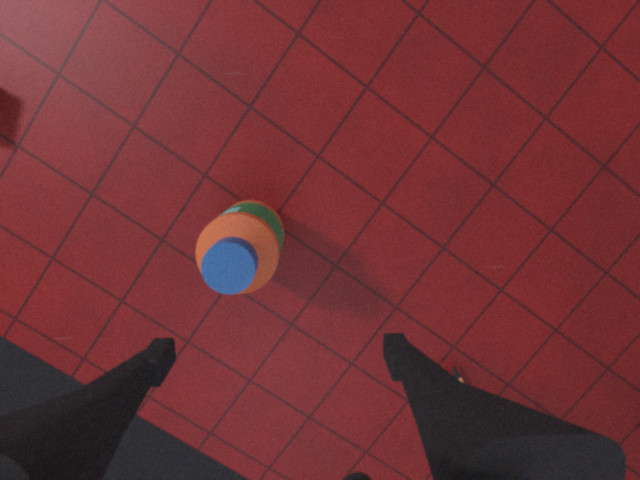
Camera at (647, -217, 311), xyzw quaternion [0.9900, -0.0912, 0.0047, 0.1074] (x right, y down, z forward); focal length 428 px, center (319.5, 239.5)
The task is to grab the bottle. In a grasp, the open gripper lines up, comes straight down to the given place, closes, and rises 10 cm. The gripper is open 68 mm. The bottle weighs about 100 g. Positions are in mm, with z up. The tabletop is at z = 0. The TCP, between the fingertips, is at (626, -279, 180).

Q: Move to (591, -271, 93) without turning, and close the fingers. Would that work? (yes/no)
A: yes
